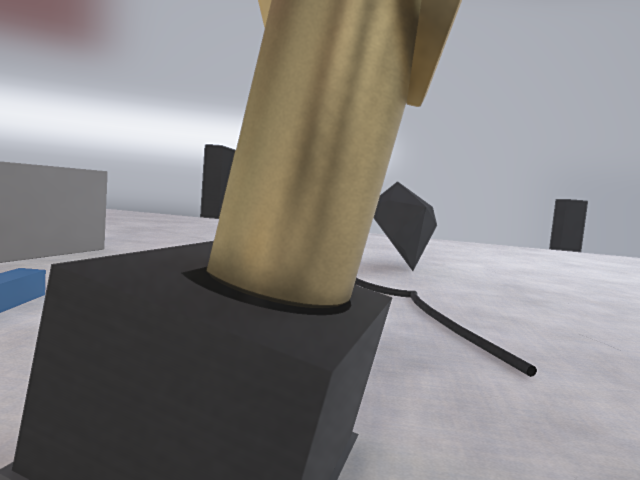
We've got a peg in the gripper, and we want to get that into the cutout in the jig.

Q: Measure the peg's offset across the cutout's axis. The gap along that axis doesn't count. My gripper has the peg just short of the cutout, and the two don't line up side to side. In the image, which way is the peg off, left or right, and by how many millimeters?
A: Right, 2 mm
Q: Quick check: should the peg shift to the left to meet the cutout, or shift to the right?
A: It should shift to the left.
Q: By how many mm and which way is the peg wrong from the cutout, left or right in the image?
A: 2 mm right
